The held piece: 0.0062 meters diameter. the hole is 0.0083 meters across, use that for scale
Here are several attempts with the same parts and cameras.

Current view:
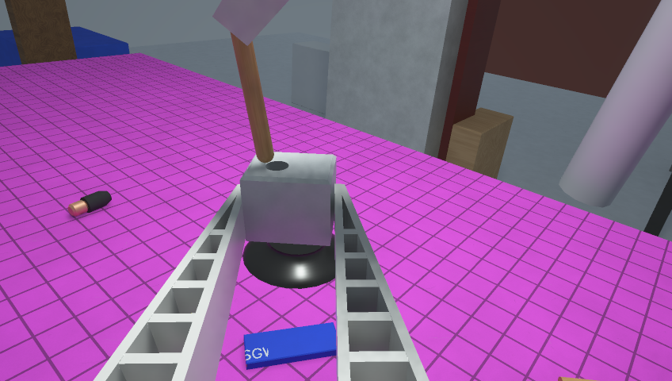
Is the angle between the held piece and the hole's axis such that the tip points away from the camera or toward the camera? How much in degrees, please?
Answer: Toward, 4°

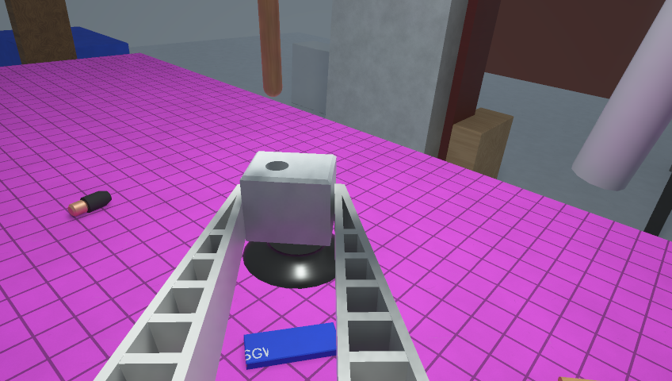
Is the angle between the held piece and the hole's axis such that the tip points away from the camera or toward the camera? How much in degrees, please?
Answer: 0°

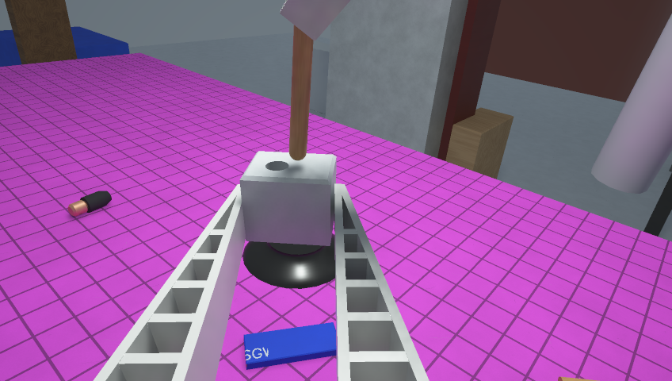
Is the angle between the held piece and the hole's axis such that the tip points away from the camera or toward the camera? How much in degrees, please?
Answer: Away, 1°

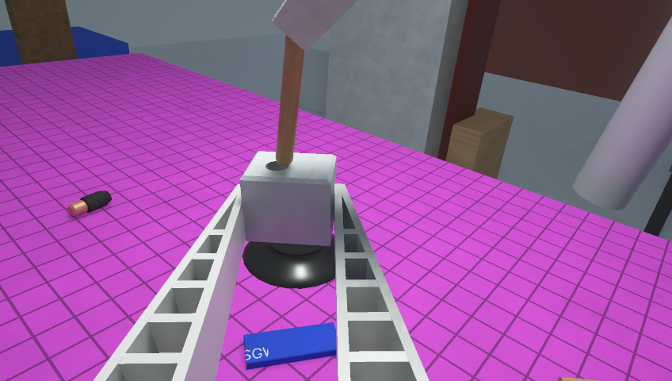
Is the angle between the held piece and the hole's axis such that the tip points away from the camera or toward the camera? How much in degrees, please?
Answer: Away, 3°

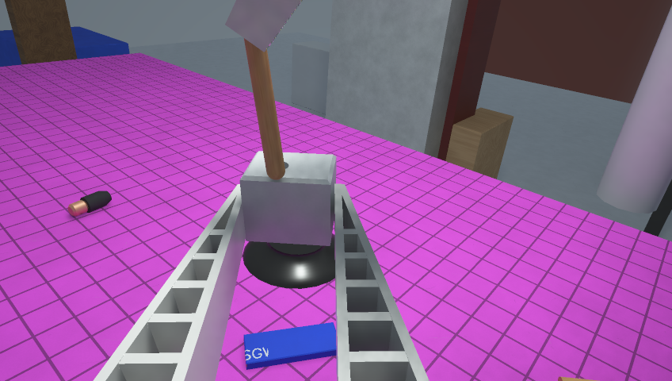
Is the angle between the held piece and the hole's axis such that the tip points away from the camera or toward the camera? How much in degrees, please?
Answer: Toward, 7°
